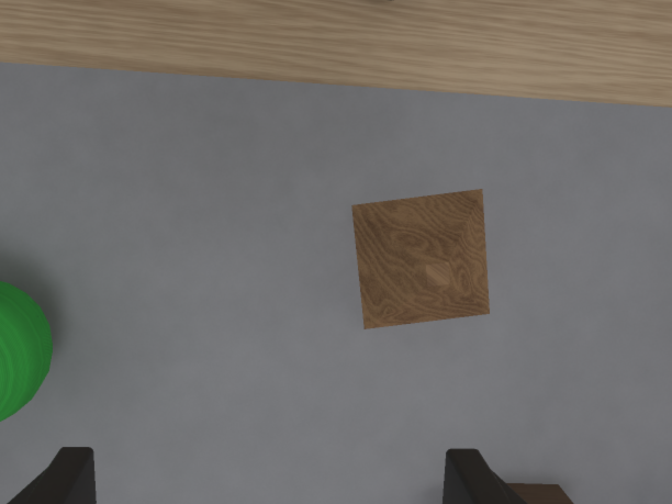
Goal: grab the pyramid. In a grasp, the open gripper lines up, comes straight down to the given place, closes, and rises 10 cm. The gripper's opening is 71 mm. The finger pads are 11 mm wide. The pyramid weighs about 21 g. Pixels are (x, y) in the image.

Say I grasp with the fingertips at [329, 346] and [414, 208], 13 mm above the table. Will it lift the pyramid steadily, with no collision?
No.
